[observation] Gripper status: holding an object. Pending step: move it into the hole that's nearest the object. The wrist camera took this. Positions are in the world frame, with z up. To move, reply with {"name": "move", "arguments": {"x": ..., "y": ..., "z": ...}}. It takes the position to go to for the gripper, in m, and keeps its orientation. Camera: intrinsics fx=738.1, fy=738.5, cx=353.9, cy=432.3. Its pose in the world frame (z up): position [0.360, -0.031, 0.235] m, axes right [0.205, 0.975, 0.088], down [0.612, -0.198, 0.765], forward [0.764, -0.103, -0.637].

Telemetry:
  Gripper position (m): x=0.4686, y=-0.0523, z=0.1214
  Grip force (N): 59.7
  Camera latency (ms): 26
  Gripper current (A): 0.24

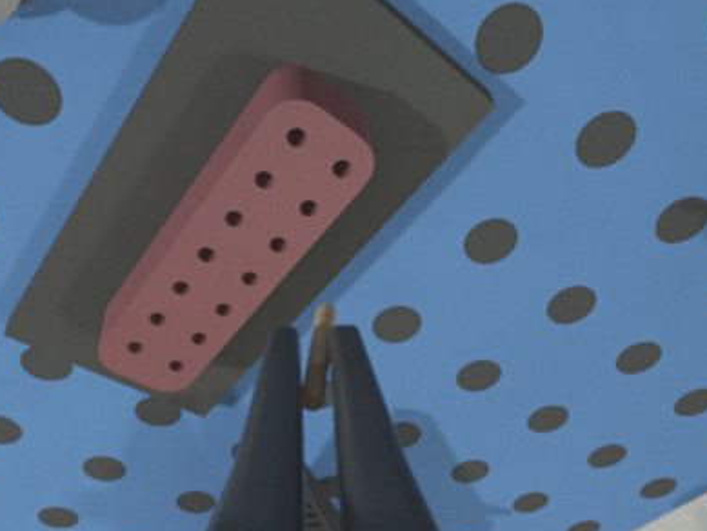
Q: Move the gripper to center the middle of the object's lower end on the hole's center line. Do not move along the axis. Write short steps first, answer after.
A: Now at x=0.4686, y=-0.0523, z=0.1214
Move by x=-0.0027, y=-0.0034, z=0.0000
x: 0.4686 - 0.0027 = 0.4659
y: -0.0523 - 0.0034 = -0.0557
z: 0.1214 + 0.0000 = 0.1214
Final answer: {"name": "move", "arguments": {"x": 0.4659, "y": -0.0557, "z": 0.1214}}
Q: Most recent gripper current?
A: 0.24 A
